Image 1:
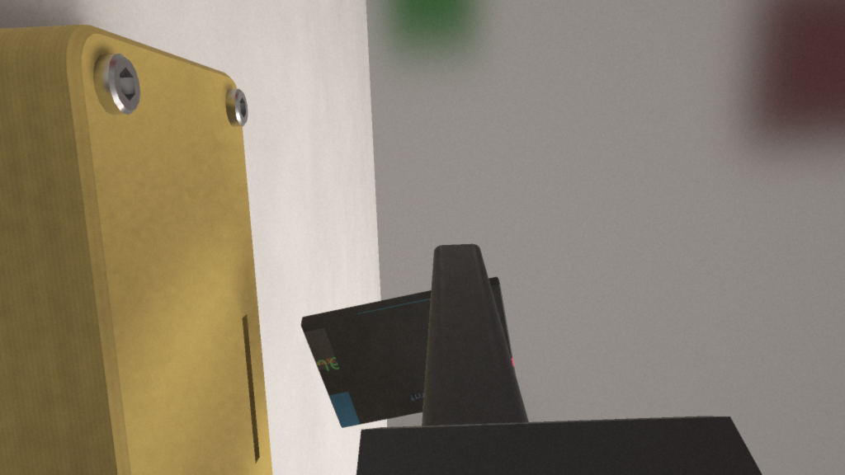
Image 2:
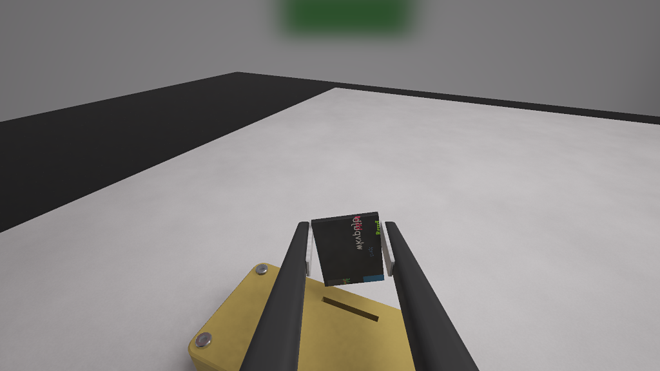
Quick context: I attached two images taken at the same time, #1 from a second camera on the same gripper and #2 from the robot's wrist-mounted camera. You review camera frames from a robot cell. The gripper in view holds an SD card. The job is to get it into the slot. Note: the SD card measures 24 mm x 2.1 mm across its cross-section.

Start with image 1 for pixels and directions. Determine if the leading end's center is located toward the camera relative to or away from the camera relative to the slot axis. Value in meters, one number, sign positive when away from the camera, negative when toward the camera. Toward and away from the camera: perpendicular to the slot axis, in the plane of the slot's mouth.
0.005

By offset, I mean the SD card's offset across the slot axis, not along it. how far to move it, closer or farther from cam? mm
closer, 5 mm

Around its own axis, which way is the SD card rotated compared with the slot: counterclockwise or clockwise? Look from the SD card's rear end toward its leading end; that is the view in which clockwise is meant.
Counterclockwise

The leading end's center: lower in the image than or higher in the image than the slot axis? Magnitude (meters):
Higher, 0.002 m

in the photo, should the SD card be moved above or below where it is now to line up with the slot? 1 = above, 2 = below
2

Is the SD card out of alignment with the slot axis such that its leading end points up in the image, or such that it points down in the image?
Down

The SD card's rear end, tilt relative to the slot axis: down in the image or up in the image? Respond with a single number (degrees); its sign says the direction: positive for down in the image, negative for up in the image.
-8.9

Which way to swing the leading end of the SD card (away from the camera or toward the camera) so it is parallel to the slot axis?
Toward
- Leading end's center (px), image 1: x=322, y=375
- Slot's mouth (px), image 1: x=251, y=389
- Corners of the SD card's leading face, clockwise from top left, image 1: x=301, y=316, x=341, y=419, x=341, y=428, x=300, y=325
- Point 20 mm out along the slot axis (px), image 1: x=375, y=384
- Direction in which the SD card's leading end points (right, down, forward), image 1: [-0.98, 0.21, 0.05]
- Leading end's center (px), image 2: x=354, y=282
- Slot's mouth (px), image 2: x=349, y=308
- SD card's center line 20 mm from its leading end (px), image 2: x=348, y=243
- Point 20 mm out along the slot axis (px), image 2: x=351, y=275
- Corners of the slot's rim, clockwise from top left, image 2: x=323, y=296, x=379, y=316, x=377, y=322, x=320, y=301
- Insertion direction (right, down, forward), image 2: [0.00, 0.86, 0.52]
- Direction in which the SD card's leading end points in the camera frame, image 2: [0.15, 0.88, 0.46]
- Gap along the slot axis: 0.011 m
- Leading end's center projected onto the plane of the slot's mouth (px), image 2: x=353, y=298
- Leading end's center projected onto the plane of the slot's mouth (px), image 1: x=259, y=377

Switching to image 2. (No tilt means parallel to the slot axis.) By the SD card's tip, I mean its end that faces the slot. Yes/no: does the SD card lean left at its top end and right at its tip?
yes

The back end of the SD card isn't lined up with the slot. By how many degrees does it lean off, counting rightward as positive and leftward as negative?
-9.2°
